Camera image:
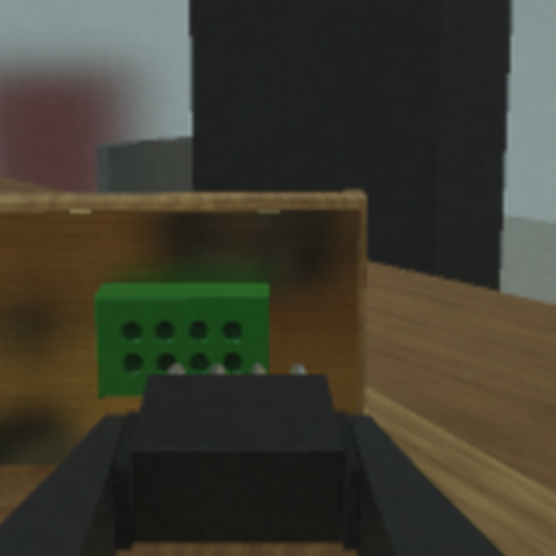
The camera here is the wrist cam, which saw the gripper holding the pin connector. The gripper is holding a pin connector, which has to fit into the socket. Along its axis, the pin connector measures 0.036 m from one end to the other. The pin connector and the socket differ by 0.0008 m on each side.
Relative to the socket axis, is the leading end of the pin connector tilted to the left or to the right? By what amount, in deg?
Left, 2°
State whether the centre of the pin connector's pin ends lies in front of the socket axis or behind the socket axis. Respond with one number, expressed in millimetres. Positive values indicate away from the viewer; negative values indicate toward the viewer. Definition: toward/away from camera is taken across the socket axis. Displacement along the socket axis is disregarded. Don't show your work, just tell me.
-4.6
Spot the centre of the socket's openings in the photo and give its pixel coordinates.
(182, 347)
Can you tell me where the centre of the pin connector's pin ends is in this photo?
(237, 389)
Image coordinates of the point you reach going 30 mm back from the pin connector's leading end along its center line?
(237, 475)
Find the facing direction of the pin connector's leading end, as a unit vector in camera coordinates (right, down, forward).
[0.00, -0.24, 0.97]
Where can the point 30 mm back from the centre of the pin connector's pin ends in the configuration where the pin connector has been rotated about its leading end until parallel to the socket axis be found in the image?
(233, 464)
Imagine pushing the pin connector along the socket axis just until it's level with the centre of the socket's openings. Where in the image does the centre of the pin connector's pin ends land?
(239, 337)
